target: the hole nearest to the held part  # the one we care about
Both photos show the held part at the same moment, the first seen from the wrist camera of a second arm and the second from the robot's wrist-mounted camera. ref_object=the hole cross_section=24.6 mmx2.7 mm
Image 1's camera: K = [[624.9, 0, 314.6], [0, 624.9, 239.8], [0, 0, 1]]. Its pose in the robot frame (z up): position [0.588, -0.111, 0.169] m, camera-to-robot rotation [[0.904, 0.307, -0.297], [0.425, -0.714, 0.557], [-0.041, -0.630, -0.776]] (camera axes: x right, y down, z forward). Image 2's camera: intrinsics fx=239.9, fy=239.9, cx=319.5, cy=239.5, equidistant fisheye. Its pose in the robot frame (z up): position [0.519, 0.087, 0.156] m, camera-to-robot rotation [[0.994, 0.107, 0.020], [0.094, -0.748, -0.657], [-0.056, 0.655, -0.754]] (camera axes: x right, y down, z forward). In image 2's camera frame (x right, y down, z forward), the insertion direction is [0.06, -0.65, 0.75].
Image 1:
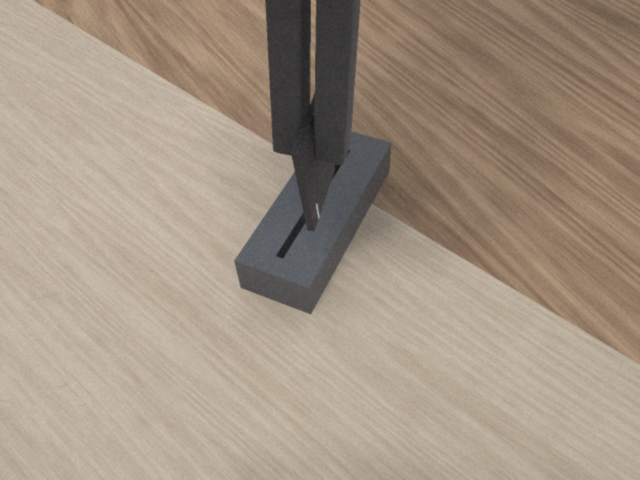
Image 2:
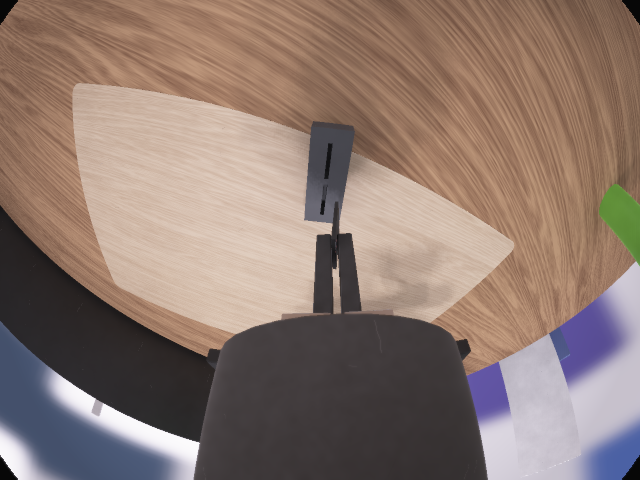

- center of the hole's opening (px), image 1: [296, 229]
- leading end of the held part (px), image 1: [321, 199]
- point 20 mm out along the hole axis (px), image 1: [292, 186]
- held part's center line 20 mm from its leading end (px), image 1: [313, 152]
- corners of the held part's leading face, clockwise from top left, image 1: [328, 168], [335, 169], [314, 232], [307, 231]
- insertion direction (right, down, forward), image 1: [0.04, 0.63, 0.78]
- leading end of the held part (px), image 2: [337, 216]
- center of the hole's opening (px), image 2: [323, 200]
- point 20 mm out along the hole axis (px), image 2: [322, 217]
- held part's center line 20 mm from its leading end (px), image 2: [335, 239]
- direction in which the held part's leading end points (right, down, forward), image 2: [0.11, -0.71, 0.70]
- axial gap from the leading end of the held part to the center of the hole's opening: 18.2 mm
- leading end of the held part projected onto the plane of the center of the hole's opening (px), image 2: [337, 201]
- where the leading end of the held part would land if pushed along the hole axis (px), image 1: [323, 238]
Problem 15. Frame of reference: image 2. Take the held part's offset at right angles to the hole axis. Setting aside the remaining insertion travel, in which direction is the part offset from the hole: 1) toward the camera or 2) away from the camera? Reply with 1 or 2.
2
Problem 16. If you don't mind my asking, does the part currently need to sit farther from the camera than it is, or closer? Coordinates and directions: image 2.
closer
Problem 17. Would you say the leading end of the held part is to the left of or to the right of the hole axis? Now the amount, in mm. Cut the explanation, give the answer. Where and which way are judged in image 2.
9.5 mm right
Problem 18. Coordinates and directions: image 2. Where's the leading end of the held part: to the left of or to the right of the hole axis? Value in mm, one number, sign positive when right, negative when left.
+9.5
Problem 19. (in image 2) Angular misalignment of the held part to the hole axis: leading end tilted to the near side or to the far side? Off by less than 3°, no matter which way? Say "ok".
near side
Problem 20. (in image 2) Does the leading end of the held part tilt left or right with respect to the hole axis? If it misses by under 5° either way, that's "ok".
ok
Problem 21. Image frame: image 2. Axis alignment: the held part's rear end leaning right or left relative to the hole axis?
left
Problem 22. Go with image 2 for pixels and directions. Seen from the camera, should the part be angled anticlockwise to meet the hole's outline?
No
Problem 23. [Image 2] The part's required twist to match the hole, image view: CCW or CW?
CW
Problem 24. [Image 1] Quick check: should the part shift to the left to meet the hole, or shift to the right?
It should shift to the left.
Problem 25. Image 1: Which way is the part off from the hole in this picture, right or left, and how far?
Right, 8.4 mm
